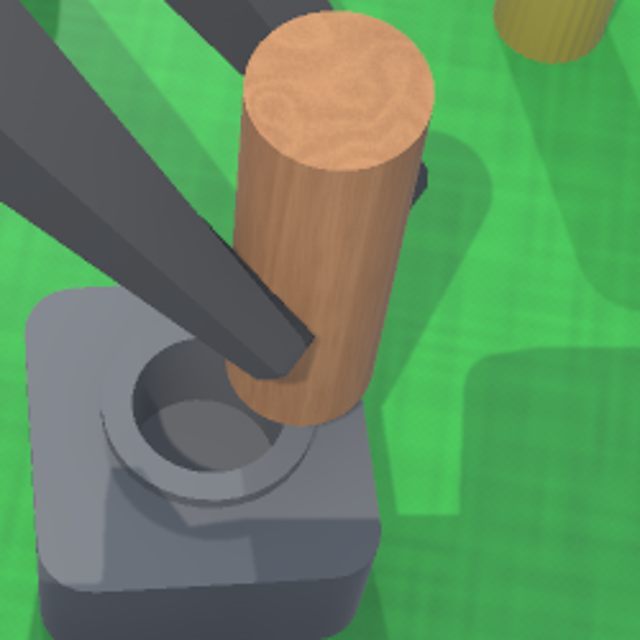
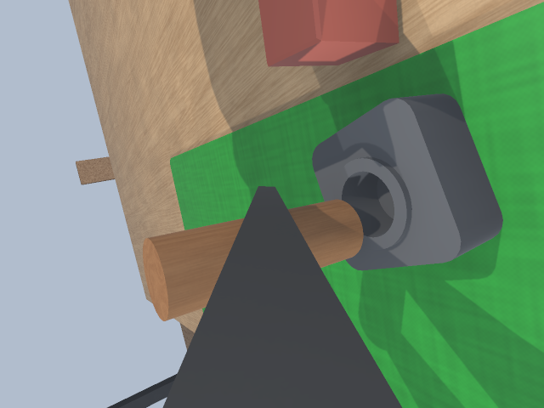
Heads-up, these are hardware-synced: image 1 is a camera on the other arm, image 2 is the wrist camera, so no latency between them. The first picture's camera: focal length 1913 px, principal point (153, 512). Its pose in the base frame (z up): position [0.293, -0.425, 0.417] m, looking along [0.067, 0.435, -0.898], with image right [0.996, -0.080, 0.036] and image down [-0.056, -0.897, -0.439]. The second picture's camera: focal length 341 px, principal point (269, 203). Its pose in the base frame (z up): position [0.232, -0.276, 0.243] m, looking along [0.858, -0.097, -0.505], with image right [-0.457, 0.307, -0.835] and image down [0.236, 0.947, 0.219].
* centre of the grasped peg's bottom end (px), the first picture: (299, 358)
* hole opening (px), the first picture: (209, 403)
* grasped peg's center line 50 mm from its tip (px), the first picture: (324, 190)
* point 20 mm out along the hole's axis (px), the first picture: (217, 338)
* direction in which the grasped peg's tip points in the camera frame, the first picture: [0.00, 0.38, 0.92]
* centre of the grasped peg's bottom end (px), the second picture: (339, 229)
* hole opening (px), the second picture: (365, 204)
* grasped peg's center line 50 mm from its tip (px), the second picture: (228, 259)
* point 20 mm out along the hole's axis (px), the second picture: (325, 217)
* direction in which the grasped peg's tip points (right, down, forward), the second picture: [0.83, -0.15, 0.54]
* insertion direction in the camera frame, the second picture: [0.83, -0.22, 0.51]
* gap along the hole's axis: 2.8 mm
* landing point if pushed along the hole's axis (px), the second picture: (345, 227)
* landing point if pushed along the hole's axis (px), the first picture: (297, 367)
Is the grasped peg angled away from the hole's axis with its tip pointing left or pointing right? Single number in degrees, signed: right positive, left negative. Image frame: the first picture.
2
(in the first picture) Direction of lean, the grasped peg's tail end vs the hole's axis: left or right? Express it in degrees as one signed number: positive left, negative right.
2
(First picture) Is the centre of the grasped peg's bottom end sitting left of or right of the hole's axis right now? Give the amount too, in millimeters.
right, 13.0 mm
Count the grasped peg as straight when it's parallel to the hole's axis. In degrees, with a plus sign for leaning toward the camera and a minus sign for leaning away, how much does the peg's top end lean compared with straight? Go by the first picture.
+4°
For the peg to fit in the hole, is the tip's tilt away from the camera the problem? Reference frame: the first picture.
Yes
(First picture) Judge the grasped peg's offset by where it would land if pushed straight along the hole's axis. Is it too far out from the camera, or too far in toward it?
Too far out from the camera, 9.4 mm.
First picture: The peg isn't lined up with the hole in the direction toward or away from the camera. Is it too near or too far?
Too far
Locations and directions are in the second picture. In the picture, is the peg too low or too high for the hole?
It's too low in the picture.
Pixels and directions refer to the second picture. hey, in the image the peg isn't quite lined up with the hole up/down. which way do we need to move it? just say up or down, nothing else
up
